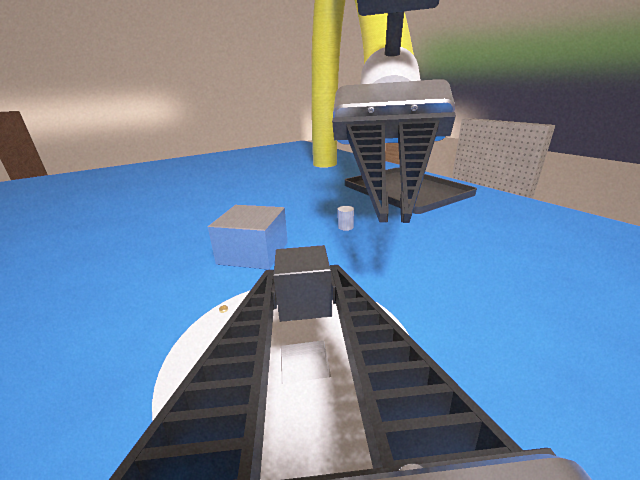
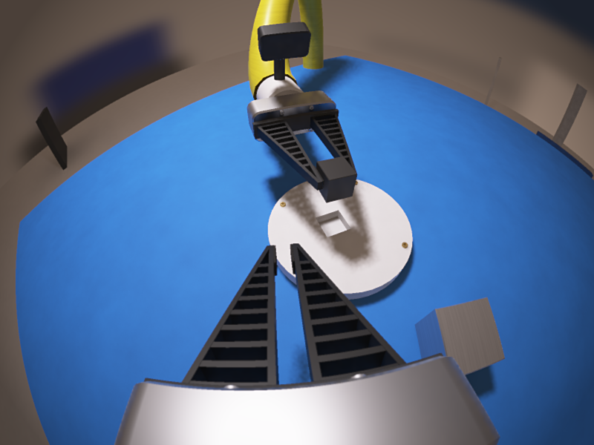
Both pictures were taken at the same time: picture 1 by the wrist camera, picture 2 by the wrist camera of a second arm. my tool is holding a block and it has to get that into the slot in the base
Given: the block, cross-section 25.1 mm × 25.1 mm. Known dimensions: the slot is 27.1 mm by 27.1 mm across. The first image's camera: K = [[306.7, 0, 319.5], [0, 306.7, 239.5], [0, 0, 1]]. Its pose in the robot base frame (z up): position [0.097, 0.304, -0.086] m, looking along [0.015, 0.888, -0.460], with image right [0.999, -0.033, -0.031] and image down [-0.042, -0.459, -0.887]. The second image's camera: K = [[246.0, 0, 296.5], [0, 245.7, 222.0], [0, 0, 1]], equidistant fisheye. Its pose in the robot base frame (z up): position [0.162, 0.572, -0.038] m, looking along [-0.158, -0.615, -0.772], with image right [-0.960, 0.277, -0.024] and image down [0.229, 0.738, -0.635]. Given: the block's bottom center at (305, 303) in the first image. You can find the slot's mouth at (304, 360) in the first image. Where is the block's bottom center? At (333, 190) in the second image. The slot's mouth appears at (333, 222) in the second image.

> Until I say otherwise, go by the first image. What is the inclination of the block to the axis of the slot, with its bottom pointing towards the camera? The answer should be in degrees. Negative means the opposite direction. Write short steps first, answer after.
If it were straight, the block would be seen about 51° from end-on
It's seen about 53° from end-on
Its top leans 53 - 51 = 2° farther from the camera, so its bottom points closer to the camera
Answer: 2
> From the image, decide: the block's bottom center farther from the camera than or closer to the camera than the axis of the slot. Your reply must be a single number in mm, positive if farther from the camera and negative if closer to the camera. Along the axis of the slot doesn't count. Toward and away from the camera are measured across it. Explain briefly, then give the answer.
The first image: bottom at (305, 303), slot at (304, 360)
The second image: bottom at (333, 190), slot at (333, 222)
Let g be the gap along the axis, d the offset away from the first image's camera, and s the offset to the right in the first image
s ≈ 2.6 mm
In the first image it looks 26.7 mm out along the axis: 0.66 g + 0.75 d - 0.01 s = 26.7
In the second image it looks 28.7 mm out along the axis: 0.64 g - 0.66 d - 0.4 s = 28.7
Solving: g = 43.6 mm, d = -2.8 mm
Answer: -2.8
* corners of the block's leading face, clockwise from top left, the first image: (281, 292), (326, 288), (331, 316), (280, 321)
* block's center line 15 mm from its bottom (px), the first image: (302, 278)
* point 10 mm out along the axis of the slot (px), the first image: (303, 348)
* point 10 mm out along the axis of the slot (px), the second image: (334, 216)
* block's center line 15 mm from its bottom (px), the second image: (335, 177)
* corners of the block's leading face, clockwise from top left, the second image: (315, 184), (339, 178), (351, 196), (326, 203)
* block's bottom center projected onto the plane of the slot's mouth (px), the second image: (329, 221)
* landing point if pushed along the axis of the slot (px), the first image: (309, 363)
